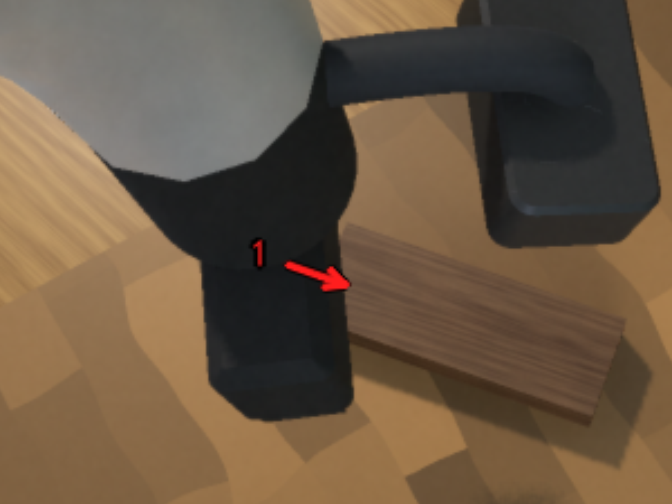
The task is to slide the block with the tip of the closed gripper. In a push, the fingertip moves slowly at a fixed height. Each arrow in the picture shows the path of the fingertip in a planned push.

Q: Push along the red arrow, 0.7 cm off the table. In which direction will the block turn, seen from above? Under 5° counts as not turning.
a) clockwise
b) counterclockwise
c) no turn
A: c
